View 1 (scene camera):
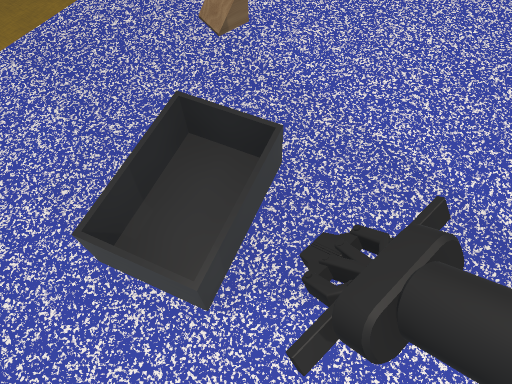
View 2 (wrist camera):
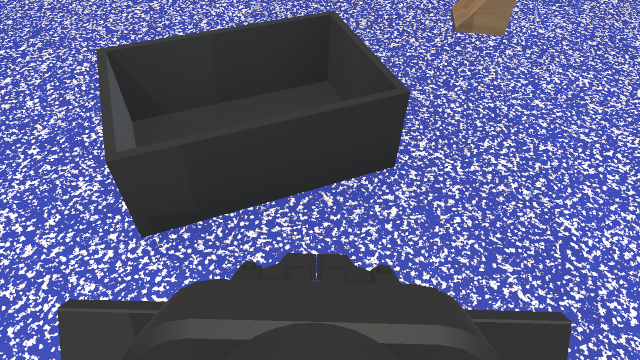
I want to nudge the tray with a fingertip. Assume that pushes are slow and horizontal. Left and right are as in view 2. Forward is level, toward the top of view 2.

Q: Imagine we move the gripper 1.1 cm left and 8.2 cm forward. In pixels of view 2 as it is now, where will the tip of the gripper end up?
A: (296, 127)

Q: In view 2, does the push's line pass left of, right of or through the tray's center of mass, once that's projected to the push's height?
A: Right of it

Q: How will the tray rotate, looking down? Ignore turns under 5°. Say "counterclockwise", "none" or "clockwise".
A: counterclockwise
